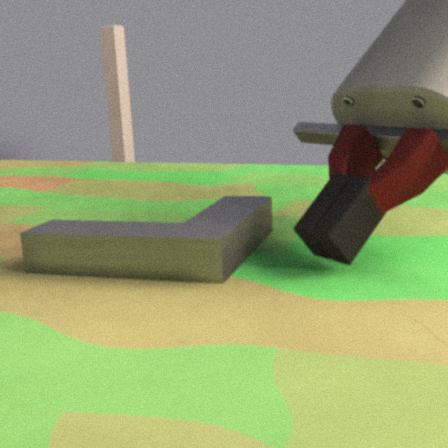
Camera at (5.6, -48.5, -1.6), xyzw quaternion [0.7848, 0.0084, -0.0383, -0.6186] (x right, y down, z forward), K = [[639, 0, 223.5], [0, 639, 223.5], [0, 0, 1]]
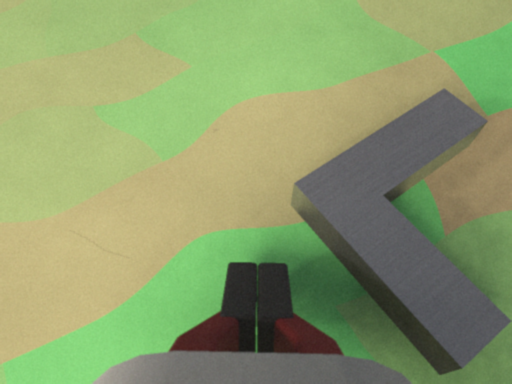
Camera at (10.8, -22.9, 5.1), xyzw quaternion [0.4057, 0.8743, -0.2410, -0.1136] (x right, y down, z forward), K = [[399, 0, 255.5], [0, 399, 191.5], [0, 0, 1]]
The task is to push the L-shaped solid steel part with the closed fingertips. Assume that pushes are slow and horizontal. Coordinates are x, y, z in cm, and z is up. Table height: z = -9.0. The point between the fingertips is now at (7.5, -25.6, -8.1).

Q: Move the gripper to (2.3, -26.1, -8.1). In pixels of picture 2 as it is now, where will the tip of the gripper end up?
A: (331, 178)

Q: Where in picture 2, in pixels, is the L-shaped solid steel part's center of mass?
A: (396, 204)

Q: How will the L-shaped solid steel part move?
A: It slides, and turns clockwise by about 25° (seen from above).

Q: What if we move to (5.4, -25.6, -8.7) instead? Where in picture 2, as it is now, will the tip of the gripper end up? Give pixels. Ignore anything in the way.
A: (293, 248)

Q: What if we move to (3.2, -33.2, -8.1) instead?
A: (188, 102)

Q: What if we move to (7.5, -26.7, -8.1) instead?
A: (231, 263)
